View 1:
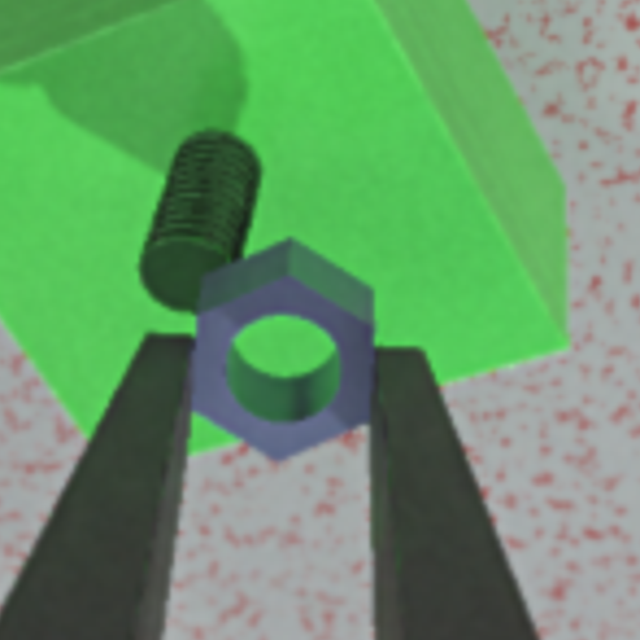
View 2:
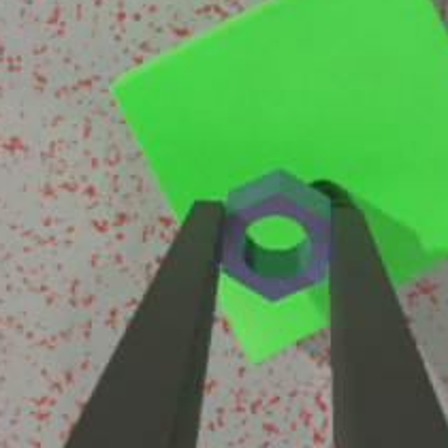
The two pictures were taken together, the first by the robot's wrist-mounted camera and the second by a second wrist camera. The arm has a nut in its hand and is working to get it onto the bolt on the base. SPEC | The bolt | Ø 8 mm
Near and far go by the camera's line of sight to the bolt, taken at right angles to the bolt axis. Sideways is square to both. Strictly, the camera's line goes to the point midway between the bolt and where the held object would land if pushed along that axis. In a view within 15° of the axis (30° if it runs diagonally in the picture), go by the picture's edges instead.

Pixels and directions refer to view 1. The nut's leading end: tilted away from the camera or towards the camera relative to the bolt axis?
away

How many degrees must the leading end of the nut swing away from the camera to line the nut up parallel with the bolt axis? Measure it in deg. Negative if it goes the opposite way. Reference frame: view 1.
-16

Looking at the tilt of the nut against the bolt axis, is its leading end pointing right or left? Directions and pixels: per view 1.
left

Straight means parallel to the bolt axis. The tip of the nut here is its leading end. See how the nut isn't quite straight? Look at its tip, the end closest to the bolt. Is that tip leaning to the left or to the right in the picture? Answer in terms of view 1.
Left

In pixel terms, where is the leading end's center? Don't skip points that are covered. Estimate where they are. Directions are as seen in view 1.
[285, 325]

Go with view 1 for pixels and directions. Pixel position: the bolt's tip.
[186, 278]

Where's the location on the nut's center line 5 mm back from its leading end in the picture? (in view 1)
[283, 357]

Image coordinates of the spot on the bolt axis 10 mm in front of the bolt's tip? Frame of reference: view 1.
[158, 371]

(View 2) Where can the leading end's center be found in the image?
[277, 220]

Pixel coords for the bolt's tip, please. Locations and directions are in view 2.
[337, 230]

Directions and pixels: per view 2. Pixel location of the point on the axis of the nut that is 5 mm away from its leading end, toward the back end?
[276, 240]

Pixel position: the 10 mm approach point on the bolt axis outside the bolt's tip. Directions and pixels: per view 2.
[350, 250]

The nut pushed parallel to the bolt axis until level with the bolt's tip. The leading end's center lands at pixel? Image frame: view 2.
[275, 216]

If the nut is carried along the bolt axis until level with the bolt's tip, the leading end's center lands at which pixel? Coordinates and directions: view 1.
[289, 306]

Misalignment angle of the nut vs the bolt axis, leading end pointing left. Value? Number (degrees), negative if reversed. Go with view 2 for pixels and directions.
-13

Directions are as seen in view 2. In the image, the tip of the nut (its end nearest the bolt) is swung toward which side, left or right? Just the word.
right
